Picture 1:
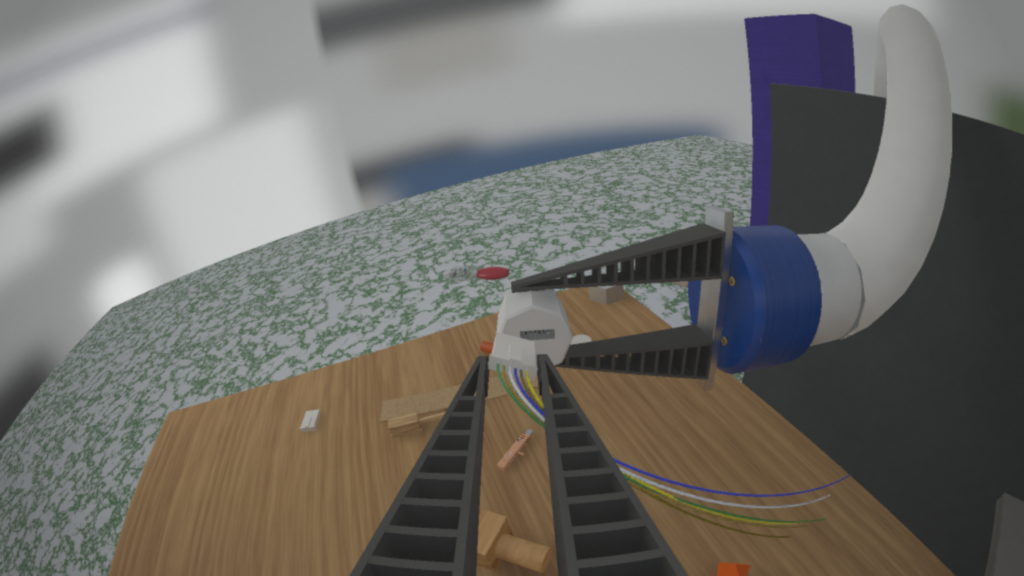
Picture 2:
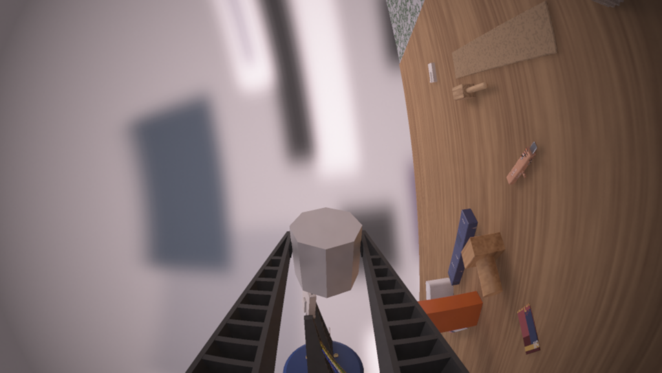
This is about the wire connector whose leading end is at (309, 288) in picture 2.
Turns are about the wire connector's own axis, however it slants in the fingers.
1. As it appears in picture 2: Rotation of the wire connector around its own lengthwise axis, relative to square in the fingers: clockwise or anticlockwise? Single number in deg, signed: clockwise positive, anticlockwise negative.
-17
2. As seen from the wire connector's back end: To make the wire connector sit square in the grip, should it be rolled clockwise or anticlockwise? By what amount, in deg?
Anticlockwise, 17°
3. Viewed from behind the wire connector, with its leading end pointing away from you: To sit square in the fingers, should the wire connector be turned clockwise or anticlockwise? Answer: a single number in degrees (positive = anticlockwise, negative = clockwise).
17
